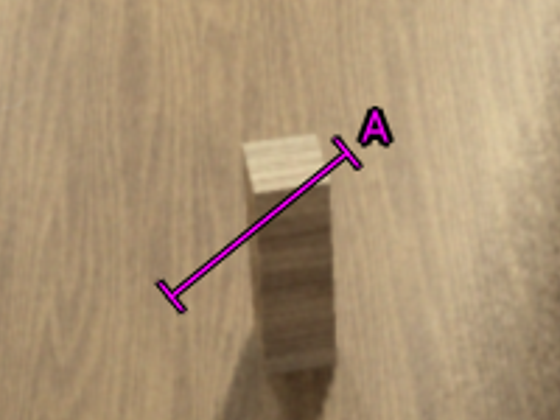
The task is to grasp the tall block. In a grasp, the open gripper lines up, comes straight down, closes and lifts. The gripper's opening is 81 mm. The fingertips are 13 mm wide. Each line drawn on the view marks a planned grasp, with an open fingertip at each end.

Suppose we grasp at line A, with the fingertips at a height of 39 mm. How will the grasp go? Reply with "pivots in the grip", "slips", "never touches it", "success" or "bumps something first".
slips
